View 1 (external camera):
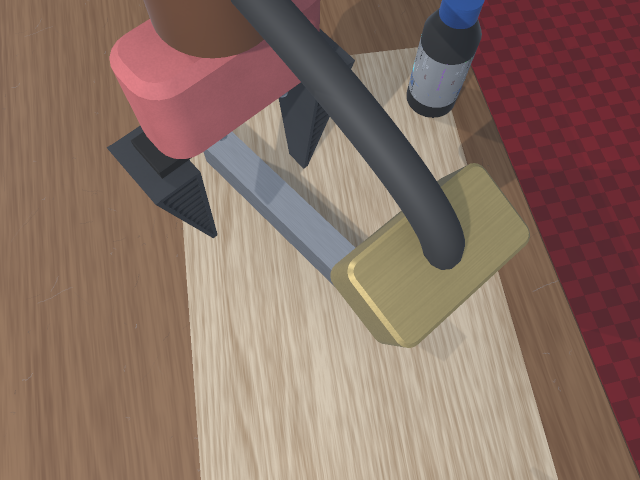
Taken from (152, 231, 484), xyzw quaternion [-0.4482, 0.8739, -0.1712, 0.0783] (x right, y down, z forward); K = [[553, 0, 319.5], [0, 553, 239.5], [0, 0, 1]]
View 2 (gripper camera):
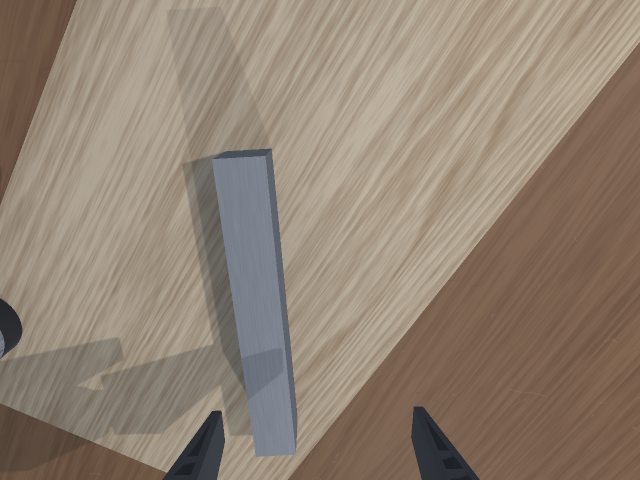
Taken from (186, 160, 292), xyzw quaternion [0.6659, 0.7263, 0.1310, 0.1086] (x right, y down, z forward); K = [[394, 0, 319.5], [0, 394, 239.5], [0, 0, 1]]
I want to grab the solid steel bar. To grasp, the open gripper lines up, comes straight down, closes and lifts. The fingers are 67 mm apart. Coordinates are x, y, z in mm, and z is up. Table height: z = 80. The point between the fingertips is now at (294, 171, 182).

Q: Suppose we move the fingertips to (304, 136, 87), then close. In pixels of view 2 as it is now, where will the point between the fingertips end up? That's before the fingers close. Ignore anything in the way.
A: (255, 307)

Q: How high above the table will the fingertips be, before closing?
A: 7 mm

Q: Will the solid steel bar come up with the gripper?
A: Yes.

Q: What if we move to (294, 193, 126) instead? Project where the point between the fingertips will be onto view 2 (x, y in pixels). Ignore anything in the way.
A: (362, 337)

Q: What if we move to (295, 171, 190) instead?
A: (318, 444)
